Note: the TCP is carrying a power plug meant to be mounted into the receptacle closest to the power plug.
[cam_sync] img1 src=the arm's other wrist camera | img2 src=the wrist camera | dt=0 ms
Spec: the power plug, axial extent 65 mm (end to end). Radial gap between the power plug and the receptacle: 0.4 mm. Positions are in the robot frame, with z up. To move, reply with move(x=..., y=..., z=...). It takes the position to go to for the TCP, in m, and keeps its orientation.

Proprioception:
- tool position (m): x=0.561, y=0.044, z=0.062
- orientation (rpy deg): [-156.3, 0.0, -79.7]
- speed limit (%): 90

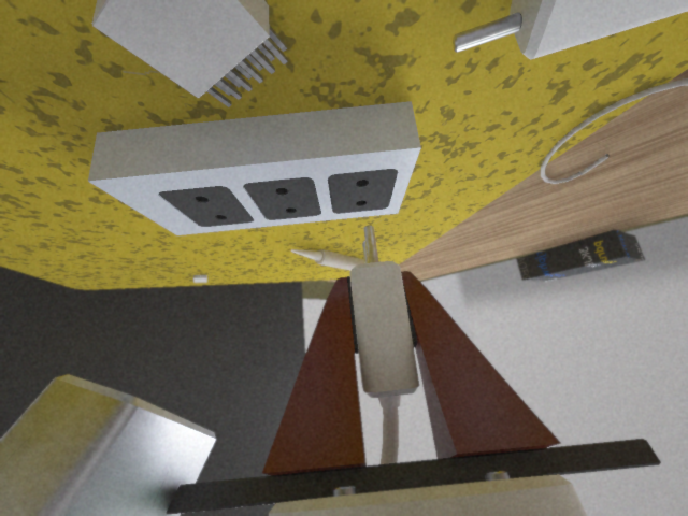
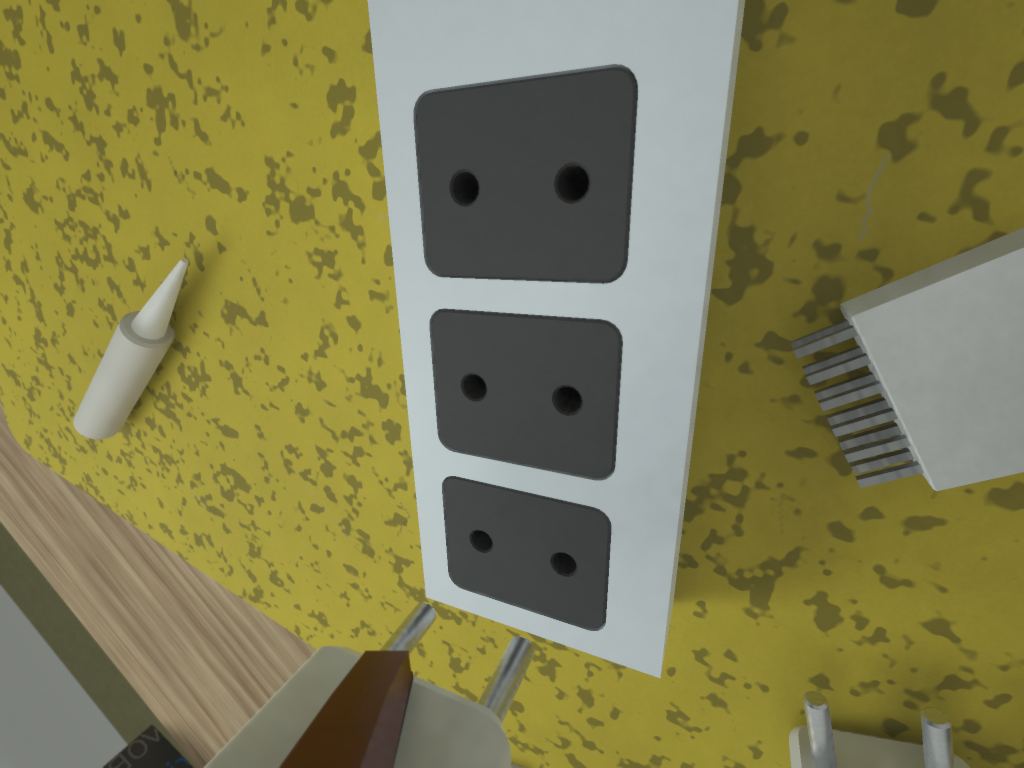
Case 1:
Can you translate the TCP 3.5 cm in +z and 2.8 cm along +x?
move(x=0.589, y=0.044, z=0.097)
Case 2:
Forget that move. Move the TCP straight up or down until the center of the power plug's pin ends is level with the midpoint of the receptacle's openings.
move(x=0.561, y=0.044, z=0.041)
